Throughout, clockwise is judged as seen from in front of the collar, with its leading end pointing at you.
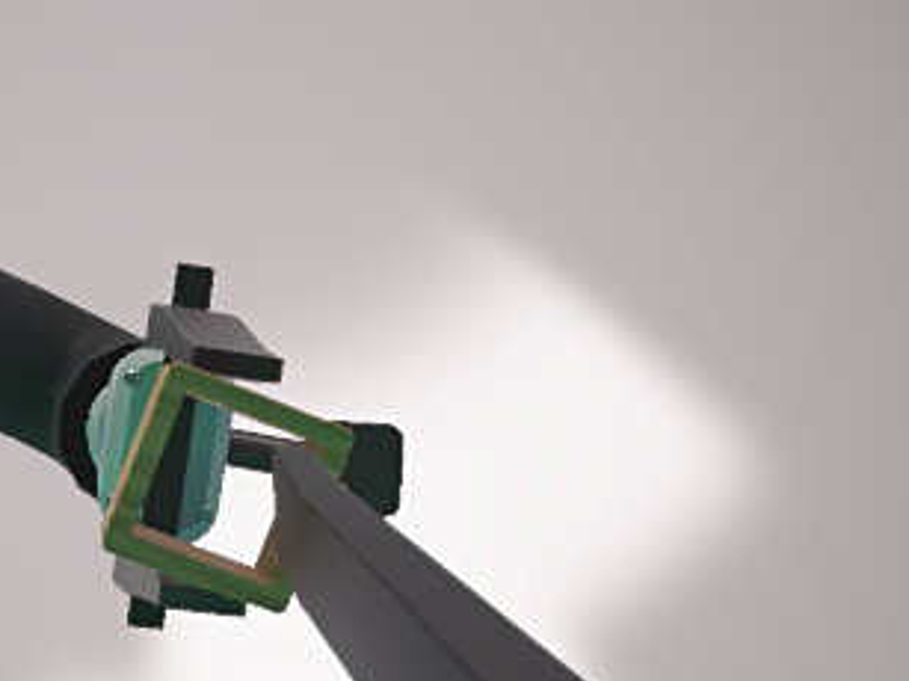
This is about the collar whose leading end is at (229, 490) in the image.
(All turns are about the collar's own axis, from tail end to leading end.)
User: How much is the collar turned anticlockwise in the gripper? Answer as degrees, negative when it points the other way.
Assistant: -13
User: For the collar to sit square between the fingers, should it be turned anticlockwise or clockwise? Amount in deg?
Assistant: anticlockwise, 13°
